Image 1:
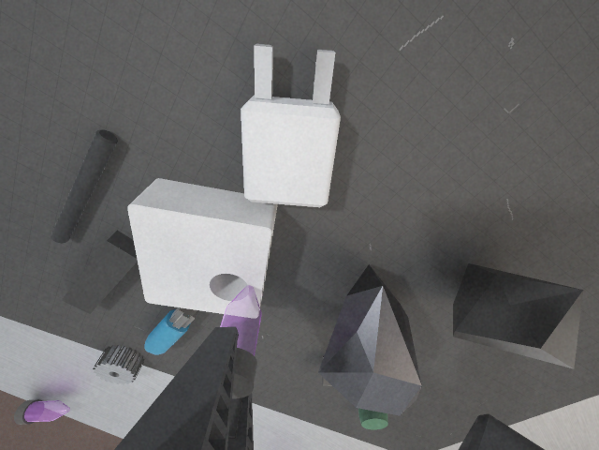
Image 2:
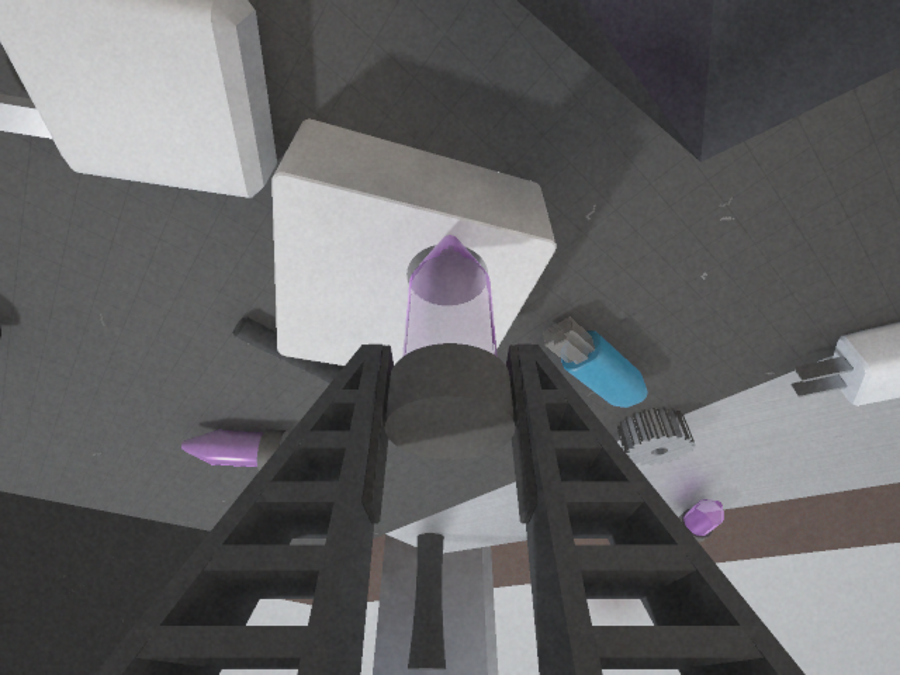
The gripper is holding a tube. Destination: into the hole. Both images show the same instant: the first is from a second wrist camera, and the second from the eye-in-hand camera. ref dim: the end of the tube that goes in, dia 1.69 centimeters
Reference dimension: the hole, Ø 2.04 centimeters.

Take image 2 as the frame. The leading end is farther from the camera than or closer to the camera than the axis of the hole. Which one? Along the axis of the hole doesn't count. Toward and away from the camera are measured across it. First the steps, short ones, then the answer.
Image 2: leading end at x=450, y=242, hole at x=447, y=277
Image 1: leading end at x=249, y=288, hole at x=229, y=287
Let g be the gap along the axis, d the offset away from image 2's camera, and s the offset to the right in image 2
s ≈ 0.6 mm
In image 2 it looks -7.9 mm out along the axis: 0.66 g + 0.75 d = -7.9
In image 1 it looks 9.8 mm across the axis (right is positive): -0.9 d + 0.43 s = 9.8
Solving: g = 0.1 mm, d = -10.6 mm
Answer: closer
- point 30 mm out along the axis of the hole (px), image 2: x=446, y=375
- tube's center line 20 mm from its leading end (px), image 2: x=450, y=303
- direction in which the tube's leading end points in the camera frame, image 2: [0.00, -0.76, 0.65]
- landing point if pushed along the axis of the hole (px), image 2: x=450, y=242
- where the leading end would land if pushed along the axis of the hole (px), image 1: x=249, y=287
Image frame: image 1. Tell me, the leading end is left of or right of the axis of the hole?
right
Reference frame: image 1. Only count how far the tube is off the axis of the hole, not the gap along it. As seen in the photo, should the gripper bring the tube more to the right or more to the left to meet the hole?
It should bring it more to the left.
